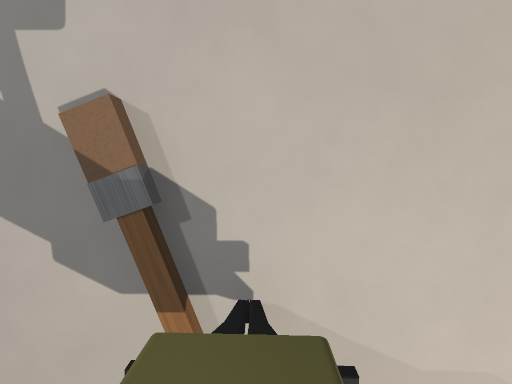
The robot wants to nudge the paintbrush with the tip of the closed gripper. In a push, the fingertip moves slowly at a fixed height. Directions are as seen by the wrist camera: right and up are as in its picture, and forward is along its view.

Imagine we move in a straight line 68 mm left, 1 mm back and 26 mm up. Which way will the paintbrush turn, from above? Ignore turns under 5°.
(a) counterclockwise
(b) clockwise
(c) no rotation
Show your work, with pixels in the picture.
The push goes from (249, 304) to (148, 265).
In the picture, it goes mostly left.
The center of mass is at (137, 219).
The push's line passes below the center of mass.
Pushing left, below the center of mass, turns it clockwise.
Answer: b
